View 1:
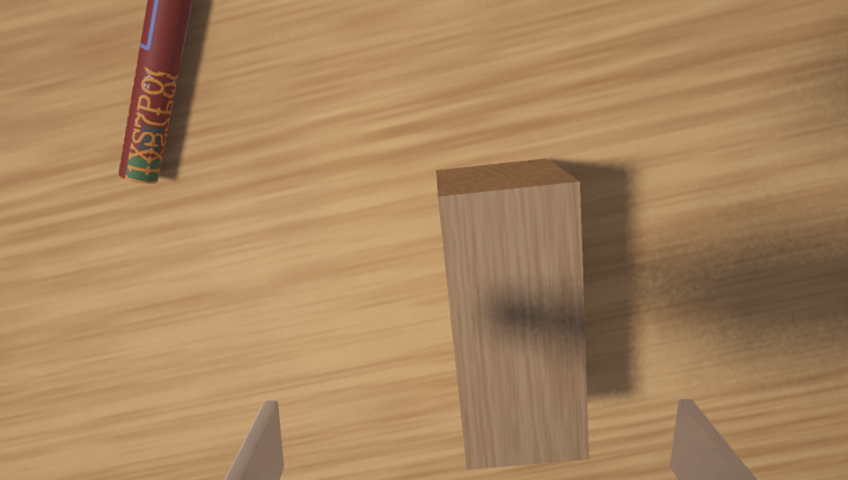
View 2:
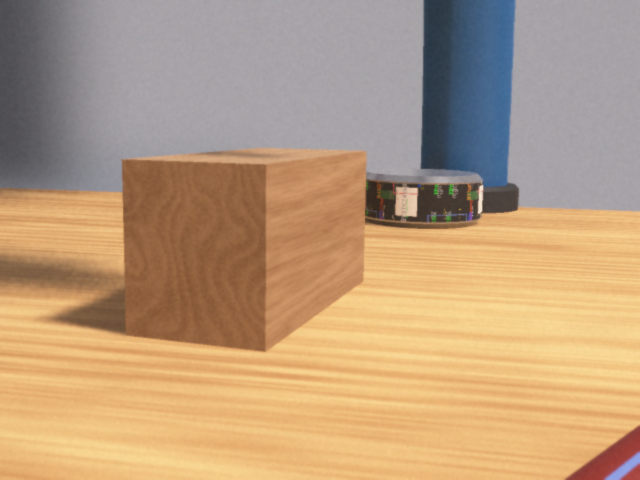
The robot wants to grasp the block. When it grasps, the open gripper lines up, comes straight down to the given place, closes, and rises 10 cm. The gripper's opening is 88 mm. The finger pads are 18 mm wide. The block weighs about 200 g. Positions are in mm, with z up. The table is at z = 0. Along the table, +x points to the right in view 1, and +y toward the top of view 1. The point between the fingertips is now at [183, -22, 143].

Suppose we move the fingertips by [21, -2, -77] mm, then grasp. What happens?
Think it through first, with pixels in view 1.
Open fingertips: [393, 308] and [641, 307]
Their height above the table: 67 mm
Way in: clear.
Between the pads: nothing. They close 8 mm short of it.
Answer: The fingers miss it, and close on air.
